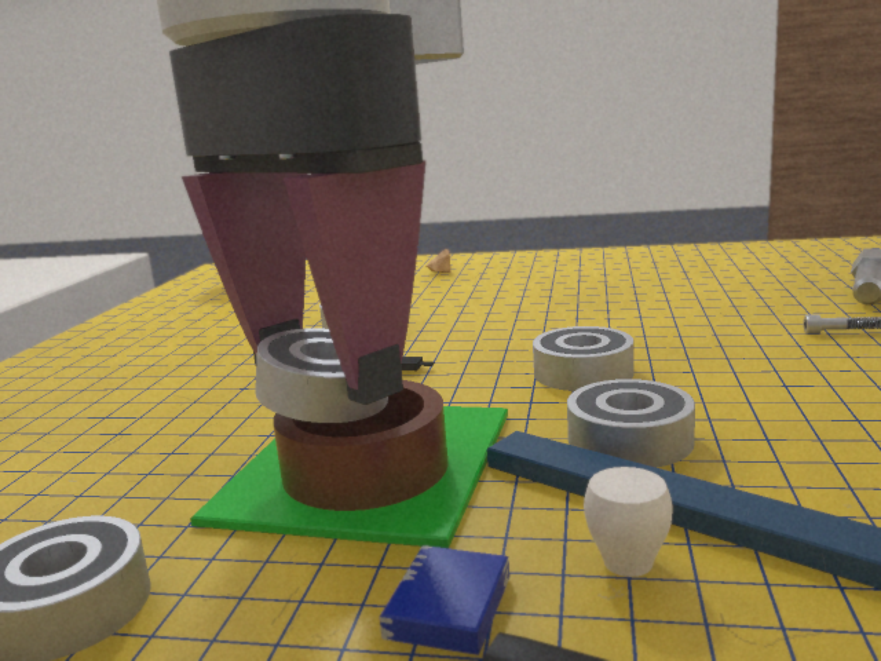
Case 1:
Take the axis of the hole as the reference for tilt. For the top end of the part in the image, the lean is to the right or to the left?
right
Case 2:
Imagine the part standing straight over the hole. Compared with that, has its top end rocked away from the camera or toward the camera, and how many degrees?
Toward the camera, 4 degrees.
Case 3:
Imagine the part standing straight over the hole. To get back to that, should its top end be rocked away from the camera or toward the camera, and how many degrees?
Away from the camera, 4 degrees.
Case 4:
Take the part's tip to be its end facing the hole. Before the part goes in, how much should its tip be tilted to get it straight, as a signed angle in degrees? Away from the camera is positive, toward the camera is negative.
-4°
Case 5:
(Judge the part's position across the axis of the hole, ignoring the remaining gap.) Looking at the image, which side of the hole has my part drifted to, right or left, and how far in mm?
Left, 11.3 mm
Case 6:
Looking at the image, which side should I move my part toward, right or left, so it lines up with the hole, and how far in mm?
Right, 11.3 mm
